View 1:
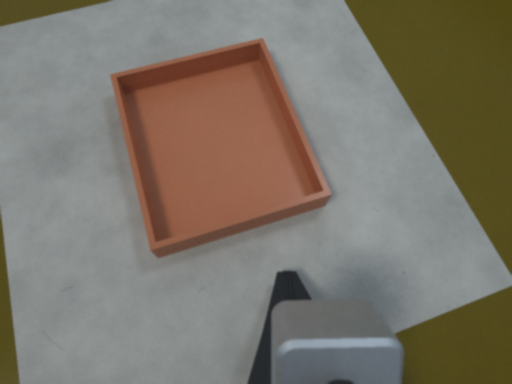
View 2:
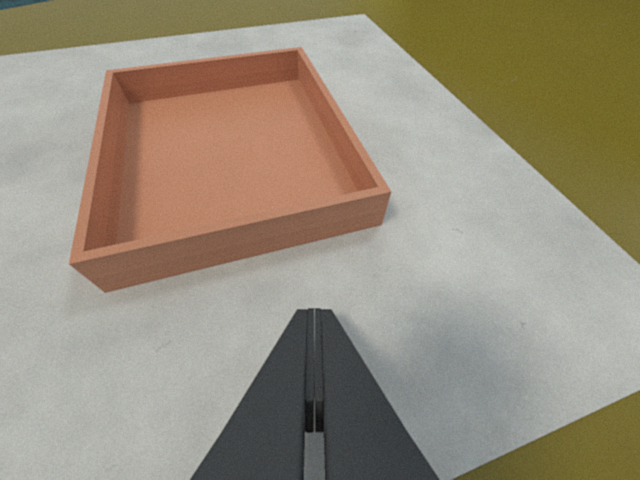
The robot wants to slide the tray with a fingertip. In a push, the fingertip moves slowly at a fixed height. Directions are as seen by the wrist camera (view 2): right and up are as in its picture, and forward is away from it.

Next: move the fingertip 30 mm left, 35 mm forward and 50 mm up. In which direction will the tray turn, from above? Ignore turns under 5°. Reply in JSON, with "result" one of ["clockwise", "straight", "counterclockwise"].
{"result": "straight"}

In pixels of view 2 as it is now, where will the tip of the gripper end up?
[251, 191]

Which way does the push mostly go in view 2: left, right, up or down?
up

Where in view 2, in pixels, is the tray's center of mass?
[230, 146]

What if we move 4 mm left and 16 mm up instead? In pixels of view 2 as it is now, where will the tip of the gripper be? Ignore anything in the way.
[301, 273]
